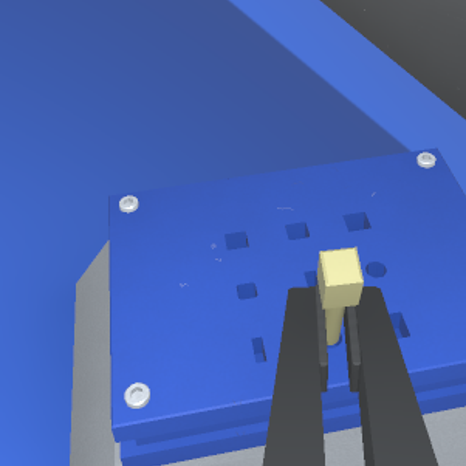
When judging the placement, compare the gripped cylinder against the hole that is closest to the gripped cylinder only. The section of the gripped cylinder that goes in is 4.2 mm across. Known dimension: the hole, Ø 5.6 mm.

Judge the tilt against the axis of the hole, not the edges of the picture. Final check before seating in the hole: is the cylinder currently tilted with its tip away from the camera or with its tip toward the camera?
It is tilted with its tip 17° away from the camera.

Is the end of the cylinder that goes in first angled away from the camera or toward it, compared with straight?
away

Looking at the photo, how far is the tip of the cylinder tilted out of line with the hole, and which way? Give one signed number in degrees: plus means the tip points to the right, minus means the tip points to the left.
-3°

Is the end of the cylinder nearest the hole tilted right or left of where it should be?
left
